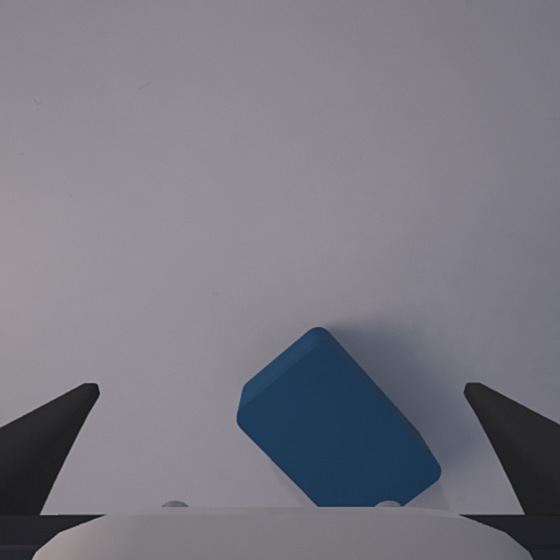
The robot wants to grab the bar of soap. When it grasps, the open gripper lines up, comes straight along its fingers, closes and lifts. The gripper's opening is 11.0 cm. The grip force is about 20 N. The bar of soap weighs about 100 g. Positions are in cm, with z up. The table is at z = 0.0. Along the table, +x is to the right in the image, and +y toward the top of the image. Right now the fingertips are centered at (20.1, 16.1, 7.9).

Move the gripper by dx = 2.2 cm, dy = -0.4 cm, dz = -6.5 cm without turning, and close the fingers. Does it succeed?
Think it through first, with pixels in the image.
Open fingertips: (211, 335) and (446, 334)
Their height above the table: 1.5 cm
Way in: clear.
The fingers overlap it by 1.3 cm from their tips.
They only catch its edge, so the first finger pushes it aside.
Answer: No
